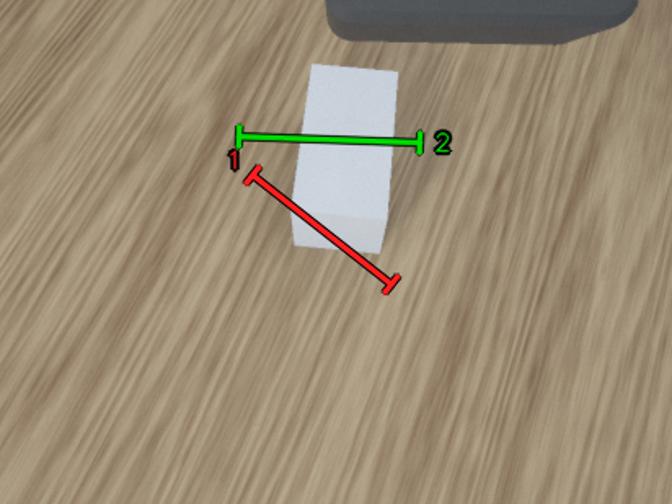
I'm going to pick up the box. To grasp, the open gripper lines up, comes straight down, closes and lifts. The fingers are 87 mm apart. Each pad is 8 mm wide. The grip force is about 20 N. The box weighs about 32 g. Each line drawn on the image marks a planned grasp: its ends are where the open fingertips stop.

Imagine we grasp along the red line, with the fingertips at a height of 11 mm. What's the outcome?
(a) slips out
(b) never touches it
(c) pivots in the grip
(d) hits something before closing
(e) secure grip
a
